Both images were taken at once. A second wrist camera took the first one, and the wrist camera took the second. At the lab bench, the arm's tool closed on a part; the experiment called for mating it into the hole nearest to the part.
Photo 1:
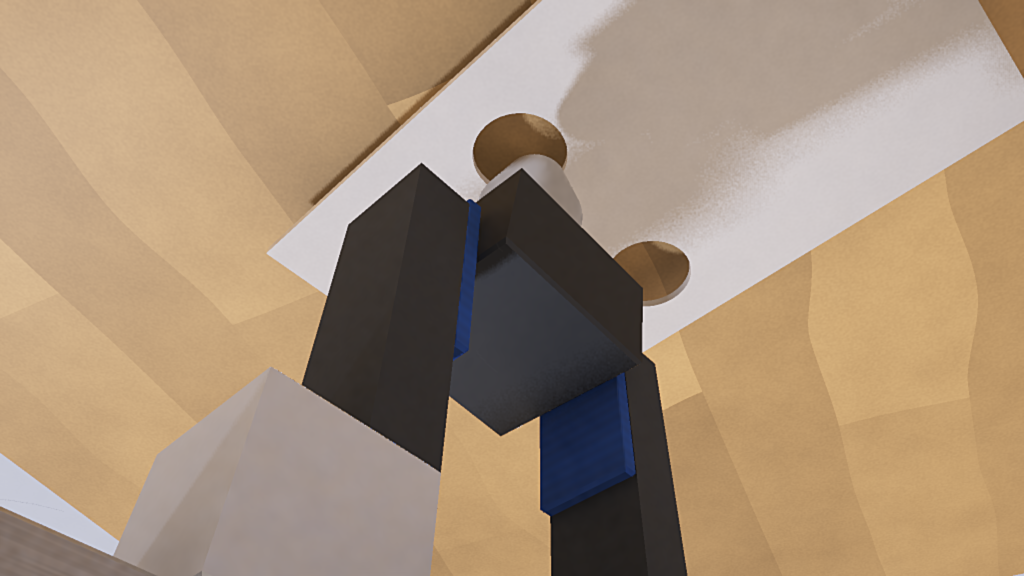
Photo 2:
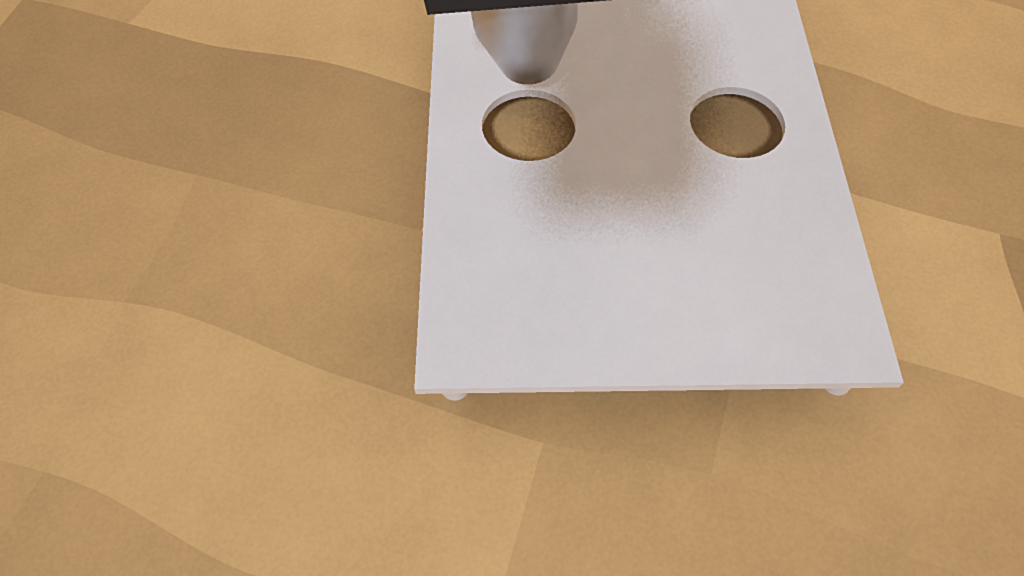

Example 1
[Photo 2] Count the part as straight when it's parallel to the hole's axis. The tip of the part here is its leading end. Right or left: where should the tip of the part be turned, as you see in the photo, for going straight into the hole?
left

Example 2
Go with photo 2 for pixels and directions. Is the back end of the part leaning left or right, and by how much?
Left, 5°

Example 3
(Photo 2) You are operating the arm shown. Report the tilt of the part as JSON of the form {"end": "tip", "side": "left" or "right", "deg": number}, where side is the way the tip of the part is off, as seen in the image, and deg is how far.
{"end": "tip", "side": "right", "deg": 5}

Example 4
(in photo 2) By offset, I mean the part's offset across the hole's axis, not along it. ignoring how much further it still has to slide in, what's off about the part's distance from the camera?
it's too far

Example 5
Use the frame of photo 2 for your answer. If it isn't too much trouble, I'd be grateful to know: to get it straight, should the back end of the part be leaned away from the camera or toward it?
Away

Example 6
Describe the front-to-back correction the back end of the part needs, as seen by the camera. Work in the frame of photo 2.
Leaning away from the camera
